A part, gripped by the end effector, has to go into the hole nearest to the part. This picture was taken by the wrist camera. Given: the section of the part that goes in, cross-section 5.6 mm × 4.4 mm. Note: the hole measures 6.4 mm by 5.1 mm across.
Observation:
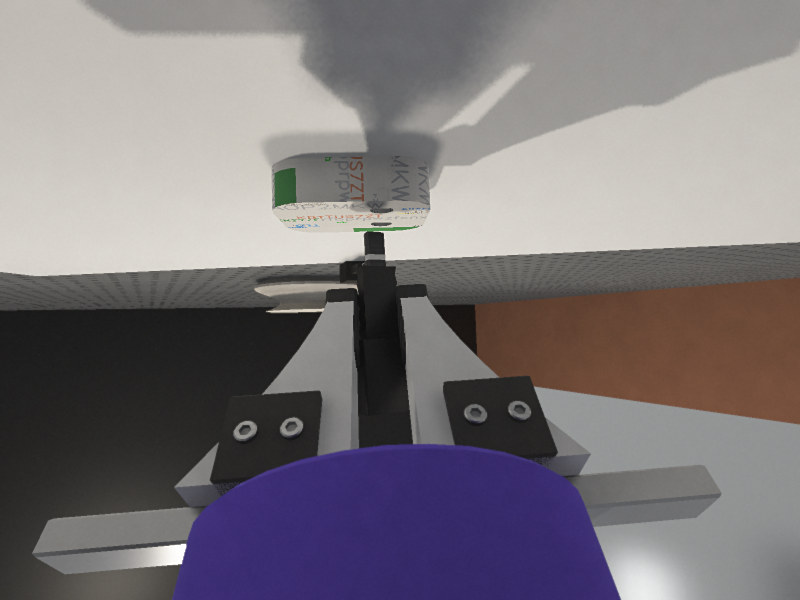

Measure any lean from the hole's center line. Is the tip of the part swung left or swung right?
It's swung left.
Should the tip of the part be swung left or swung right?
It should be swung right.
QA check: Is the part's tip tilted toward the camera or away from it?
The tip is tilted 3.9° away from the camera.
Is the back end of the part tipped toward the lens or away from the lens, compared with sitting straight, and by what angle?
Toward the lens, 3.9°
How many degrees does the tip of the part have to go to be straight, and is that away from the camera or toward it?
3.9°, toward the camera
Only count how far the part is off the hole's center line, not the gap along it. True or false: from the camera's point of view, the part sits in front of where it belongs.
False
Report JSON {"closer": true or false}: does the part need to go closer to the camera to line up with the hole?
{"closer": true}
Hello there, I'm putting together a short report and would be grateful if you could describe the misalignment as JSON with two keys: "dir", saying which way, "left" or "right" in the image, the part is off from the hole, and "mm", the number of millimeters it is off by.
{"dir": "left", "mm": 2.4}
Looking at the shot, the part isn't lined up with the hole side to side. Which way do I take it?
Right
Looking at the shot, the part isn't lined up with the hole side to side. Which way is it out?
Left
